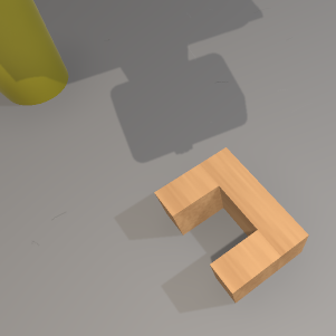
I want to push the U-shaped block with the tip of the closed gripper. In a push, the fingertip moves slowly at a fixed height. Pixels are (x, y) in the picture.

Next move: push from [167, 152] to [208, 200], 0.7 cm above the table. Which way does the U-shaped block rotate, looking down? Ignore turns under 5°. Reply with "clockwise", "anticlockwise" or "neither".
neither
